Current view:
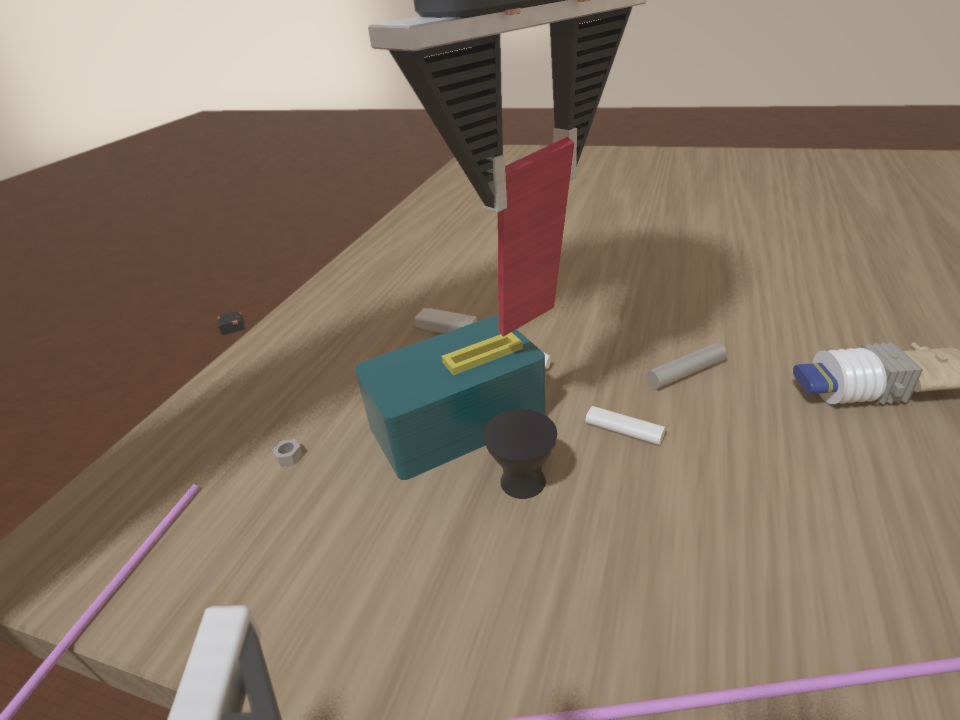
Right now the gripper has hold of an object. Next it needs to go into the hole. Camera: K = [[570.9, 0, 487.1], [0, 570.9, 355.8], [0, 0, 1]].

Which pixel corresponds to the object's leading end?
(526, 319)
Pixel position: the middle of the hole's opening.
(482, 349)
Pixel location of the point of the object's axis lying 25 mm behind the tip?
(528, 287)
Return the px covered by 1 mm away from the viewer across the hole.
1.1
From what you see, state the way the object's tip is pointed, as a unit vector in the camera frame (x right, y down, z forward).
[0.02, 0.55, 0.83]
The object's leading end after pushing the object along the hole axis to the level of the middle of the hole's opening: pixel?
(527, 343)
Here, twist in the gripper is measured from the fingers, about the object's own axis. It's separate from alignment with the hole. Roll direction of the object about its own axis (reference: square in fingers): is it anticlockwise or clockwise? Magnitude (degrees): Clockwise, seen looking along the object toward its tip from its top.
9° clockwise
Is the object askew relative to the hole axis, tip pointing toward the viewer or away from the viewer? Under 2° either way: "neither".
Away
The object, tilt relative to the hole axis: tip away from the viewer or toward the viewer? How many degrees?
21° away
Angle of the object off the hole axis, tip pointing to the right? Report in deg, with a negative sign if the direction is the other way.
-3
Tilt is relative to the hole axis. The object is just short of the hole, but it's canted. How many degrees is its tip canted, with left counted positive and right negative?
+3°
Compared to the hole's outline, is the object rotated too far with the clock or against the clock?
against
